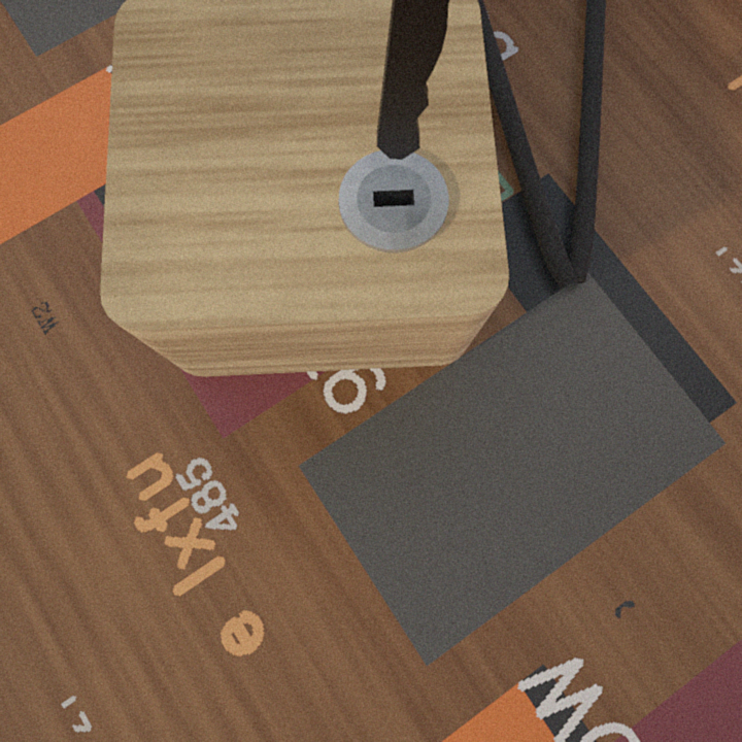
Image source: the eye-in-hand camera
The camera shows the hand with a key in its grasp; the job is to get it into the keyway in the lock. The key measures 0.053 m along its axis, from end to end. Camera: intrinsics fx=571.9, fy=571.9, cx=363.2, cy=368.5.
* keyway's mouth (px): (393, 198)
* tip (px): (396, 152)
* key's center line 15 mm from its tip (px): (408, 81)
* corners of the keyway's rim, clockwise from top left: (372, 191), (413, 189), (414, 205), (373, 207)
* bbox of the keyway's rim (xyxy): [372, 189, 414, 207]
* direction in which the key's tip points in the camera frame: [-0.05, 0.22, 0.97]
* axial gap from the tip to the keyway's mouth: 9.4 mm
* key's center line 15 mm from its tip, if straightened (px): (402, 82)
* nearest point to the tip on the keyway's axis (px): (396, 166)
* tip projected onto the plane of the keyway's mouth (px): (393, 185)
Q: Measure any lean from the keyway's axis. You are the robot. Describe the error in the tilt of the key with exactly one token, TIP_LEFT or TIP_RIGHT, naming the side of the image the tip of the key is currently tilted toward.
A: TIP_LEFT
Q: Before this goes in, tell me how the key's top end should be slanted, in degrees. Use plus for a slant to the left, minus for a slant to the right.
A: +3°
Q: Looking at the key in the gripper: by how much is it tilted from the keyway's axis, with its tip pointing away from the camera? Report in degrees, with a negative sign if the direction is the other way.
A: 0
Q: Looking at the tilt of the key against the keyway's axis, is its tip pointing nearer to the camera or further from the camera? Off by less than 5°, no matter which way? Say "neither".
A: neither
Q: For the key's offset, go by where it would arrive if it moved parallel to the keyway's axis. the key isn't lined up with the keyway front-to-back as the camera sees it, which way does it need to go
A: forward, toward the camera
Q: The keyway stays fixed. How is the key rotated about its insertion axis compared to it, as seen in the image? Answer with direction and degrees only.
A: clockwise 3 degrees
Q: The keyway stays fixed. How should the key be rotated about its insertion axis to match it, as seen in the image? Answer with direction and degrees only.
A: counterclockwise 3 degrees
